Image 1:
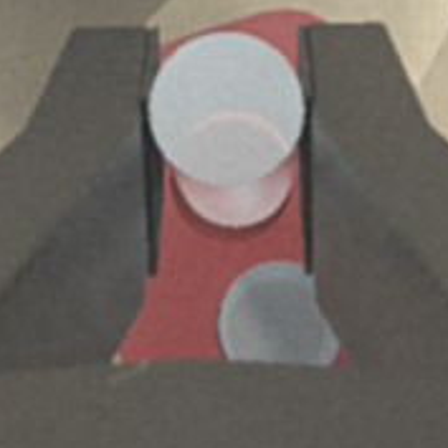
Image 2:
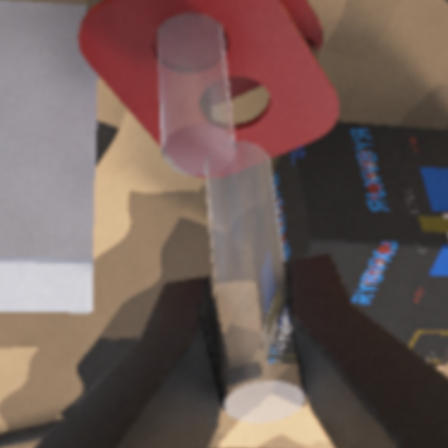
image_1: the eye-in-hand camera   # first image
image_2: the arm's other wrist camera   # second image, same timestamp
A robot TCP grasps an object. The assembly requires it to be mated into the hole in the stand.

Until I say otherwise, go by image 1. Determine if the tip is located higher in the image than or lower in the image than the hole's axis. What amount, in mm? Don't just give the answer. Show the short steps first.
Tip at (235, 169), hole at (230, 180)
Gap along the axis ≈ 17.0 mm
Pushed straight in, it lands at (237, 182)
Its miss has a component of 2.1 px toward the bottom of the picture
Scale that way ≈ 8.27 px/mm
Offset = 2.1 / 8.27 = 0.3 mm
Answer: lower, 0.3 mm
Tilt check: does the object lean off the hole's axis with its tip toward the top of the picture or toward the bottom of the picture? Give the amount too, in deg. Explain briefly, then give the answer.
Tip at (235, 169)
50 mm back along its center line: (227, 112)
If it were straight, that would be at (227, 112)
The difference has a component of 0.3 px toward the bottom of the picture
At about 11.75 px/mm, that's 0.3 / 11.75 = 0.0 mm
Its back end leans asin(0.0 / 50) = 0° that way
Answer: 0 degrees
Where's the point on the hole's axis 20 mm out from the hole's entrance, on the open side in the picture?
(227, 164)
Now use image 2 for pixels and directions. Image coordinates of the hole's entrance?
(234, 103)
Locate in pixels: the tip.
(237, 162)
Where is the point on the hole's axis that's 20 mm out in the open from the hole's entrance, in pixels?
(242, 173)
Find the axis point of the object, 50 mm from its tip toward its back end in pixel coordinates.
(262, 385)
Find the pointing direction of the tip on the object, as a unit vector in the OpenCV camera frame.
[-0.09, -0.74, 0.67]
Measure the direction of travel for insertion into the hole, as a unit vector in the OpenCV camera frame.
[-0.09, -0.74, 0.67]
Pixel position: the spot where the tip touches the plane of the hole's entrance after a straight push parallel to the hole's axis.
(230, 103)
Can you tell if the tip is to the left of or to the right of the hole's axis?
left
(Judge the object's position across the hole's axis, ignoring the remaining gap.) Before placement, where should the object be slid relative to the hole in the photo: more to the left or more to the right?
It should be slid more to the right.
